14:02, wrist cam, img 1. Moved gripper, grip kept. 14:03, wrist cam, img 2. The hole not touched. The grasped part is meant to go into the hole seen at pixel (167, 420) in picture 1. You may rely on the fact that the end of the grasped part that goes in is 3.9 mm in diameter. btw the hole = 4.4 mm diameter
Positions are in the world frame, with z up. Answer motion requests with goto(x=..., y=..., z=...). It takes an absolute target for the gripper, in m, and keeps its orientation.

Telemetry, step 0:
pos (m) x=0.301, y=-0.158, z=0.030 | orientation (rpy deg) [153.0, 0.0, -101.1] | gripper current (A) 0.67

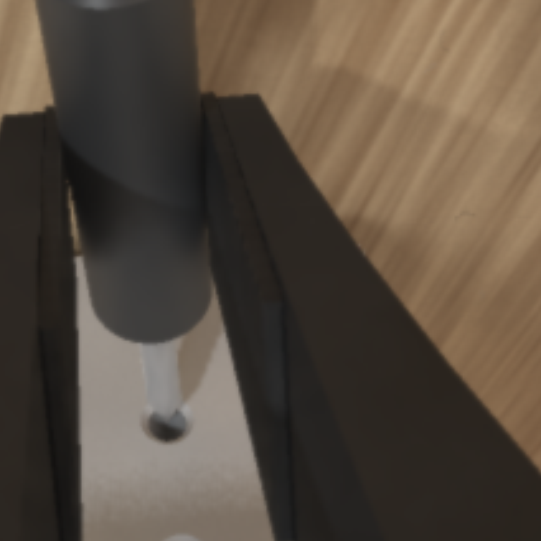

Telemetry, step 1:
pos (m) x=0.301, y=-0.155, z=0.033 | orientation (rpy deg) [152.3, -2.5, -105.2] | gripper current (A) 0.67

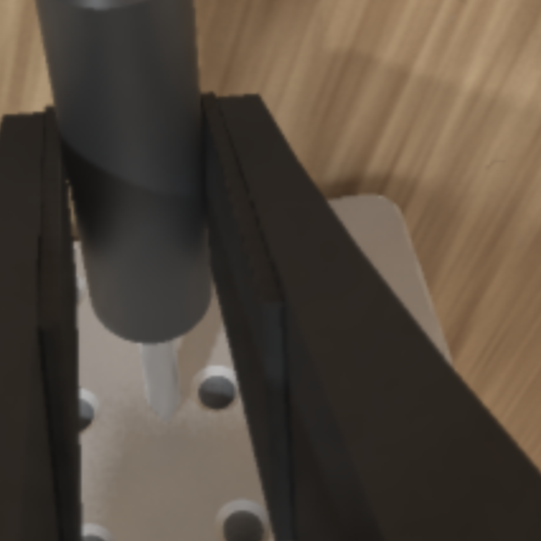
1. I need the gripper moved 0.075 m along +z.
goto(x=0.301, y=-0.155, z=0.108)
